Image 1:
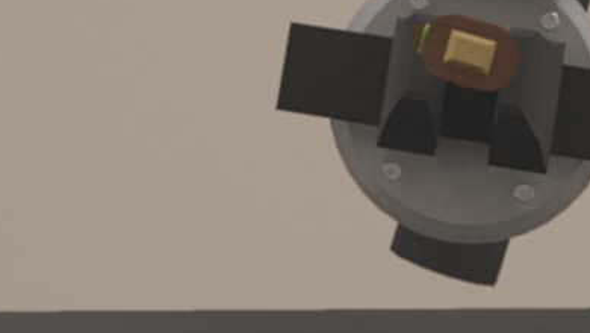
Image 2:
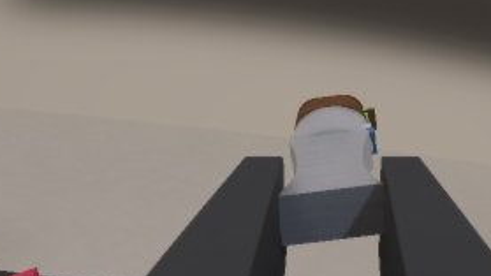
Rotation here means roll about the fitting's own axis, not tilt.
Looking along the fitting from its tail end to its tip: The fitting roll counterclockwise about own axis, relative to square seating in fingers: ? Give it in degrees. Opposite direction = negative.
+7
